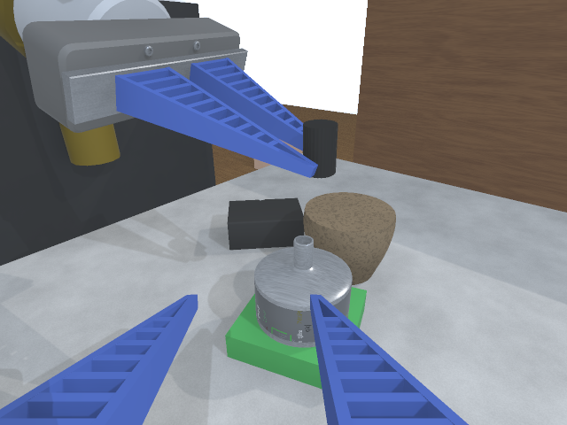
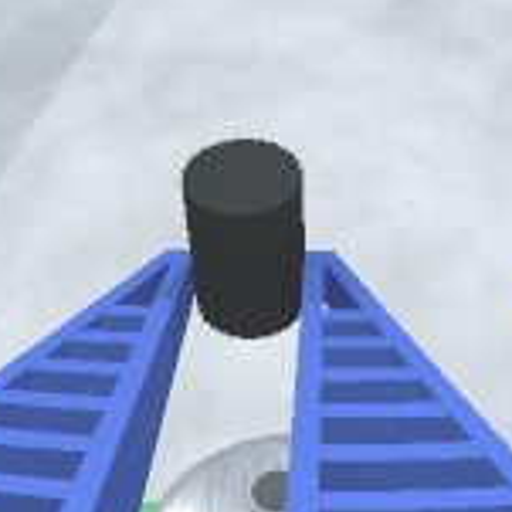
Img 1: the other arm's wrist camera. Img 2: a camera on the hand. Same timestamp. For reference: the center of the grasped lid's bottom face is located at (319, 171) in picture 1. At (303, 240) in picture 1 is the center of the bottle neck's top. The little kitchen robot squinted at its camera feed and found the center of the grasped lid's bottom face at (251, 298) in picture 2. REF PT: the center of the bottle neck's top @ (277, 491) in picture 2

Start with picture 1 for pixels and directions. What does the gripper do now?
Swing the grasped lid's top 3 deg farther from the camera, pivoting on its bottom. Move the grasped lid 0.68 cm left and 0.31 cm farther from the camera. Then slide it straight on.
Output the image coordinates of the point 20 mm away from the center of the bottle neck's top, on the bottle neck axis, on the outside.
(304, 208)
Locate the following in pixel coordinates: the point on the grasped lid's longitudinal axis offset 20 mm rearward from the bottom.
(320, 131)
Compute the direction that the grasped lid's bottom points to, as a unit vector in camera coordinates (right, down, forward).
[0.03, 0.87, 0.49]
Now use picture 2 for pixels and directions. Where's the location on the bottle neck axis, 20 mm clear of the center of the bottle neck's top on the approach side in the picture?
(265, 425)
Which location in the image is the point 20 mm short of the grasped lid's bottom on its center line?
(243, 197)
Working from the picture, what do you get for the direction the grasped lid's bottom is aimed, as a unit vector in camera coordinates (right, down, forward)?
[0.00, 0.86, 0.51]
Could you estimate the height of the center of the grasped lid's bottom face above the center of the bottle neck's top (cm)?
4.20 cm
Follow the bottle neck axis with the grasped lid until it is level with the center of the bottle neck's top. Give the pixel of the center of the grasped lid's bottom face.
(278, 456)
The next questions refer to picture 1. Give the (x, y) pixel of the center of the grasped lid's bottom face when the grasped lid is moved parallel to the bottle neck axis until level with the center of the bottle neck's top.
(315, 243)
